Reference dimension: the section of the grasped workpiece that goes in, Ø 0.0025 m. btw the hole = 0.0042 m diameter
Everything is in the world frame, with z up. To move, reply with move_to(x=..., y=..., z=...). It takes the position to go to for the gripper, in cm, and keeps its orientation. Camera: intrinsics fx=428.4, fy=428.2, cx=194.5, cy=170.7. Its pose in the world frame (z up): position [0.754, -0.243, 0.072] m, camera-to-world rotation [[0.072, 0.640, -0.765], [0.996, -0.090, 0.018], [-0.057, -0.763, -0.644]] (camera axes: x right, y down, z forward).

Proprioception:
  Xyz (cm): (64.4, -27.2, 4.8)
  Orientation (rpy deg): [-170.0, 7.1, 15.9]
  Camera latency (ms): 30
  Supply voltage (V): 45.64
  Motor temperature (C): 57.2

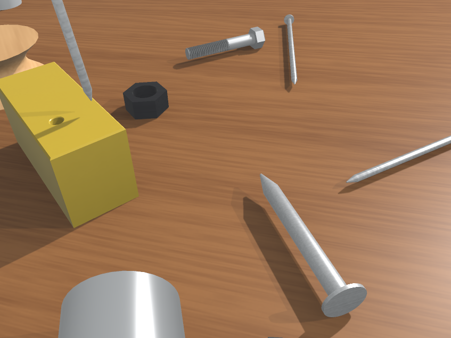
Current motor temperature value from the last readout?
57.2 C
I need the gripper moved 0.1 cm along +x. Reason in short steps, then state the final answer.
Now at (64.4, -27.2, 4.8)
Move by (0.1, 0.0, 0.0)
x: 64.4 + 0.1 = 64.5
y: -27.2 + 0.0 = -27.2
z: 4.8 + 0.0 = 4.8
Answer: move_to(x=64.5, y=-27.2, z=4.8)
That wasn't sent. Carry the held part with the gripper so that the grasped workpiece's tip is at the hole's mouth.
move_to(x=64.7, y=-28.3, z=4.4)
